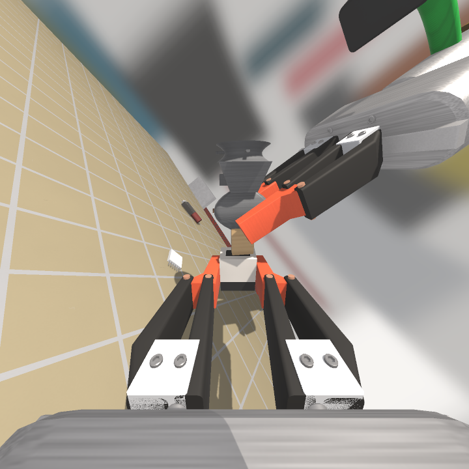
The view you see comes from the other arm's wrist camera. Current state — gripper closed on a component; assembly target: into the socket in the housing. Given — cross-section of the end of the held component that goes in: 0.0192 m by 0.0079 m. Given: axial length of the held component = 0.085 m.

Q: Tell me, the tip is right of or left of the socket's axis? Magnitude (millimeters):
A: right, 3.9 mm
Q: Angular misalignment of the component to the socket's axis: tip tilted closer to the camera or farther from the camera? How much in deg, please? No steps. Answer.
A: closer, 0.7°
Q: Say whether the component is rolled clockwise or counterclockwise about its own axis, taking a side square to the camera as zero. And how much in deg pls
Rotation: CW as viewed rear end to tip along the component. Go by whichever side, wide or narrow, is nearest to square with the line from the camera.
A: counterclockwise, 9.3°
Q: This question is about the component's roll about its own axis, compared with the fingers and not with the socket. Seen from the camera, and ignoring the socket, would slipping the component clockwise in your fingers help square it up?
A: No
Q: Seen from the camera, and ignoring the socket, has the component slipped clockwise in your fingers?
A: Yes
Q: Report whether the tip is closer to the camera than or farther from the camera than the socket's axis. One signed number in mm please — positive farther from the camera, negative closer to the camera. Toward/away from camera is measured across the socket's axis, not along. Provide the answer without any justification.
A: 0.3
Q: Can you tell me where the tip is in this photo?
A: [242, 252]
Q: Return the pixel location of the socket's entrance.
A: [237, 252]
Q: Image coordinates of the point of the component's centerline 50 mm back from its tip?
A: [242, 196]
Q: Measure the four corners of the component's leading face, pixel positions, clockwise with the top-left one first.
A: [231, 251], [251, 249], [253, 253], [232, 255]
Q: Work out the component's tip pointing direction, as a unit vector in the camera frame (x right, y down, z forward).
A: [0.01, 0.92, 0.40]
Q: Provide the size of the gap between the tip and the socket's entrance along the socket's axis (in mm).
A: 0.3 mm
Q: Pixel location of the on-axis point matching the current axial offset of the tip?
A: [237, 252]
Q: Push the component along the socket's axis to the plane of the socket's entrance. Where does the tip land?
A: [242, 252]
